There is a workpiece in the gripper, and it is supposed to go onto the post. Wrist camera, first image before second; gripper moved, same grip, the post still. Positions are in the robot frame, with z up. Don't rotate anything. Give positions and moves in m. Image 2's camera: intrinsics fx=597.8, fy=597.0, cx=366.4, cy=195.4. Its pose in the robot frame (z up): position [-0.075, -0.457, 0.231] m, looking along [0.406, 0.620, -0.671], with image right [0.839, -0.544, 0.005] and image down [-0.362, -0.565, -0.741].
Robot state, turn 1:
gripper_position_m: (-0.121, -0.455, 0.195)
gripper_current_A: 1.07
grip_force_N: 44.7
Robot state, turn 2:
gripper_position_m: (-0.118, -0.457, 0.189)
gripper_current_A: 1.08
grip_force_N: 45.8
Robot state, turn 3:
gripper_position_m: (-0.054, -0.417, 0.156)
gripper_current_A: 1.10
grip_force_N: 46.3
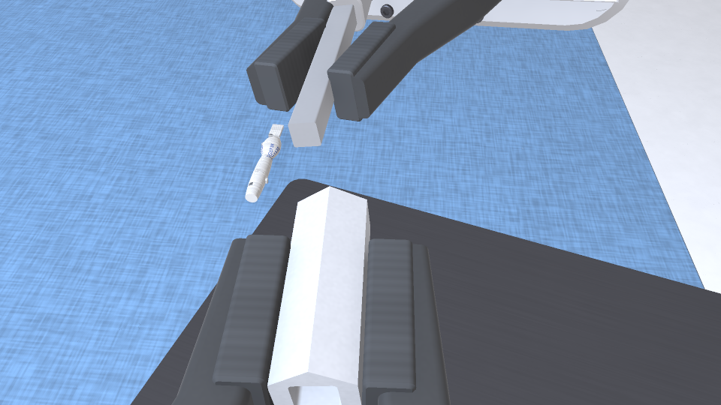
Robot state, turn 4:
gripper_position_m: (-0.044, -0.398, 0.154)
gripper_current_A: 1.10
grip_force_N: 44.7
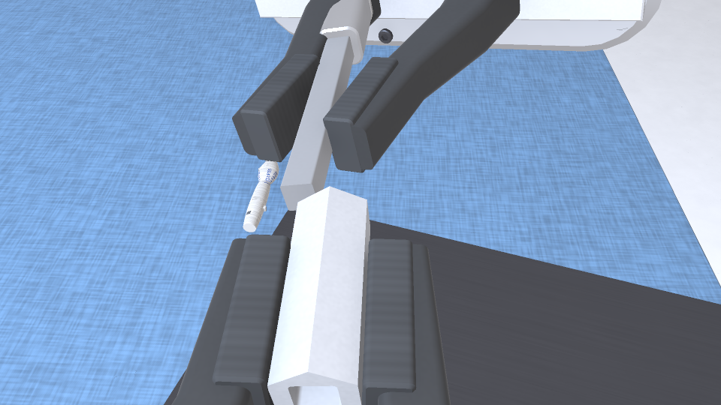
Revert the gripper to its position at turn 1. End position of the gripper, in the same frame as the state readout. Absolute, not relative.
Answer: (-0.121, -0.455, 0.195)
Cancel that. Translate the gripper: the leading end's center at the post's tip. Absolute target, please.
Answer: (-0.046, -0.389, 0.152)
